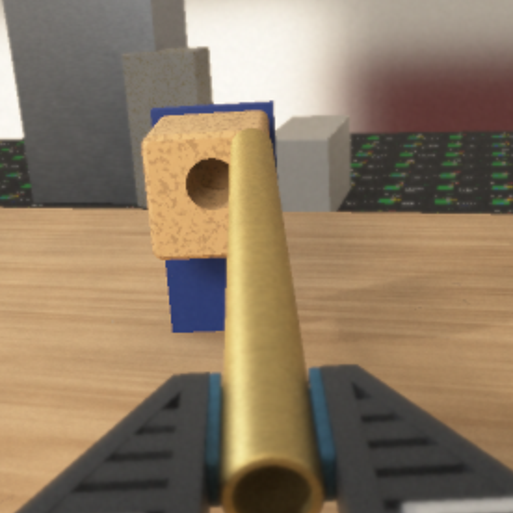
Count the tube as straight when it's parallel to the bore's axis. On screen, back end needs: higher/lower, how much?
Higher, 3°
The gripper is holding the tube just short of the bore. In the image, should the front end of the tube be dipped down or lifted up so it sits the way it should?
down
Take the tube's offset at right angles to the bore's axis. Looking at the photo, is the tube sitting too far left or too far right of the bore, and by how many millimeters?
Too far right, 9.7 mm
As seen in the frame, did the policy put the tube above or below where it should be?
Above
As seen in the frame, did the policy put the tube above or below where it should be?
Above
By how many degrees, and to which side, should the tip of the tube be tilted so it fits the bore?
2° to the right
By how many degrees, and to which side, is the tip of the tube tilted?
2° to the left
